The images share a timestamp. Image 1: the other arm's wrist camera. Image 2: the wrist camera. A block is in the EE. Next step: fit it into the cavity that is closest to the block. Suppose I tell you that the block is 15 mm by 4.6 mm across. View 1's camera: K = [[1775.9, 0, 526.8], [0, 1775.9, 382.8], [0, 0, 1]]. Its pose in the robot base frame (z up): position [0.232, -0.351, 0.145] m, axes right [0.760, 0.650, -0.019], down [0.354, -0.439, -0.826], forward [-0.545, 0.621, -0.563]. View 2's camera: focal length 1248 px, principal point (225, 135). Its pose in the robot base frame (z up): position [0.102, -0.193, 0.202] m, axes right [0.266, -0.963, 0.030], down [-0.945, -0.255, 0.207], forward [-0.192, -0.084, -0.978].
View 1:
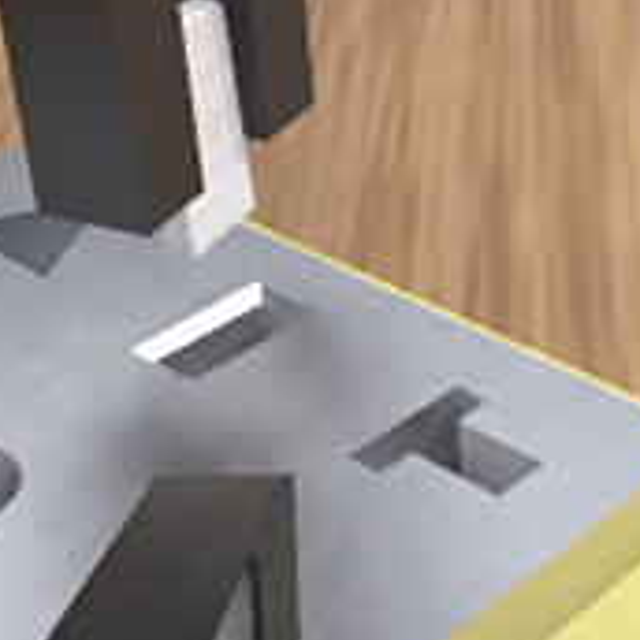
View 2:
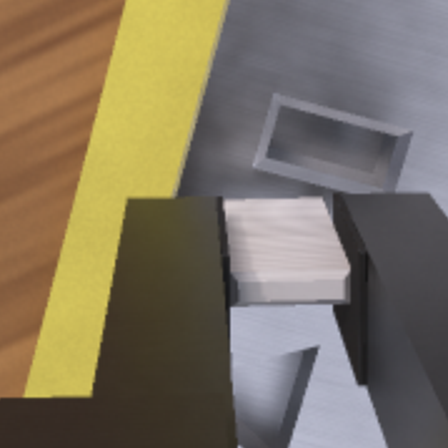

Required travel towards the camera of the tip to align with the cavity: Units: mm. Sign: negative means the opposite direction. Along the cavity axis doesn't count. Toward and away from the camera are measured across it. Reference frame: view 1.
12.6

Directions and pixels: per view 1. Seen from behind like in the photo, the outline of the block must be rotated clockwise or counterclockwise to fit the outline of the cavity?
clockwise

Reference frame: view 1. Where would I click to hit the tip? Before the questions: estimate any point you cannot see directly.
(213, 235)

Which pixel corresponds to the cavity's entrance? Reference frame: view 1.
(226, 330)

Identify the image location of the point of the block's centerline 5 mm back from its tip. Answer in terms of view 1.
(207, 203)

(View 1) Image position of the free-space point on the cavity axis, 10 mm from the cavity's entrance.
(217, 267)

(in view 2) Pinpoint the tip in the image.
(270, 211)

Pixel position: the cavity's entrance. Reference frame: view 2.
(332, 149)

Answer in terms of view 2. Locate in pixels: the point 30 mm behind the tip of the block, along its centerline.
(289, 283)

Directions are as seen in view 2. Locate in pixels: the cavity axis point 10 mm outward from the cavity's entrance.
(340, 164)

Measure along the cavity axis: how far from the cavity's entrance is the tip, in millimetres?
7.8 mm

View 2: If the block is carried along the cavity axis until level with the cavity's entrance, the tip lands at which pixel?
(267, 198)

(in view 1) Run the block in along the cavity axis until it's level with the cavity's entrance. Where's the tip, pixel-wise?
(219, 283)

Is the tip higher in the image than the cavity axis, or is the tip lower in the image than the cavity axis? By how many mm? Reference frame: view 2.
lower, 7.7 mm
